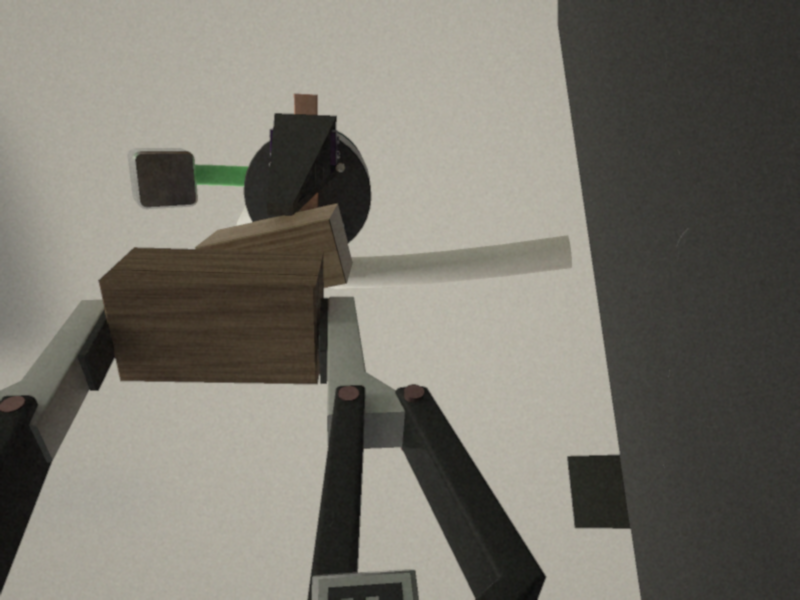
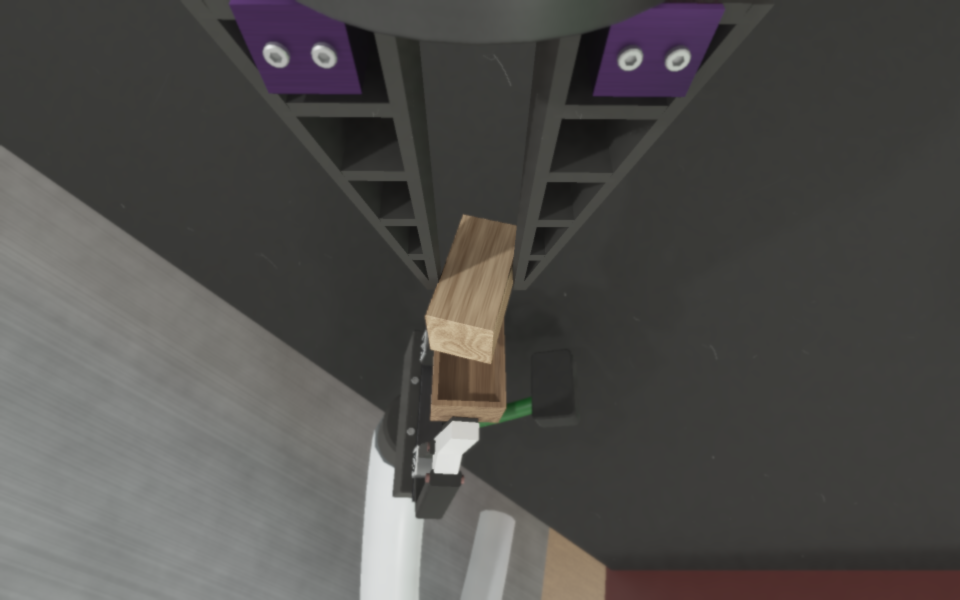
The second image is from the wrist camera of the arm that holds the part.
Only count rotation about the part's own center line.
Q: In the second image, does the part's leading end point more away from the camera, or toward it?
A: Away

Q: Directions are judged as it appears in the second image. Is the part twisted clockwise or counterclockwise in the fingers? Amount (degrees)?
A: Clockwise, 14.7°
